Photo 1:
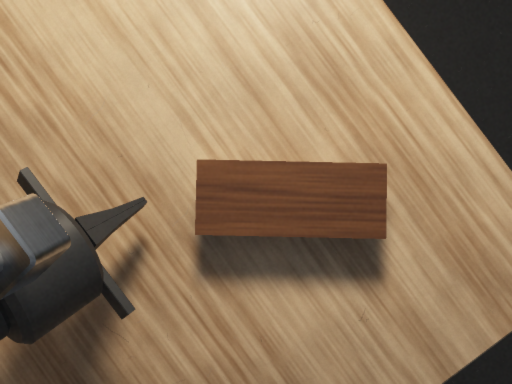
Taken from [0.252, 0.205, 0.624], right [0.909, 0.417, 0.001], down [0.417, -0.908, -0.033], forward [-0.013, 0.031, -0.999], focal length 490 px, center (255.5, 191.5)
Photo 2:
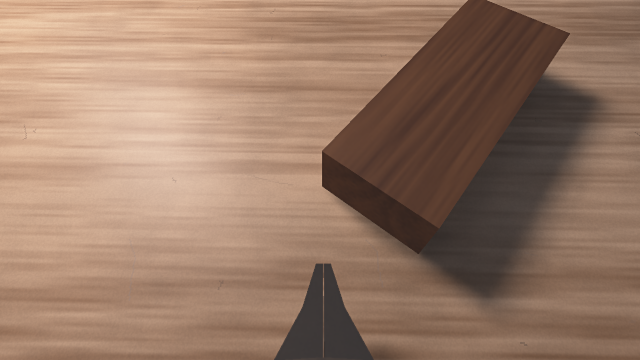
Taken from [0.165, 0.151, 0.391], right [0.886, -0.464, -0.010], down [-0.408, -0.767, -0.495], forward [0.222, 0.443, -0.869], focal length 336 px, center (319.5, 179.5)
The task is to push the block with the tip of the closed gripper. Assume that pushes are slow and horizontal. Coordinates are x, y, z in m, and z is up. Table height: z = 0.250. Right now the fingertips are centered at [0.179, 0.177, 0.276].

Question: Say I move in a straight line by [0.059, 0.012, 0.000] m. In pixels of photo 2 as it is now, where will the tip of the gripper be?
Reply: [440, 178]

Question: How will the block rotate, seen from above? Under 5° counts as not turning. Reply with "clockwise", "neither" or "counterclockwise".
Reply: counterclockwise
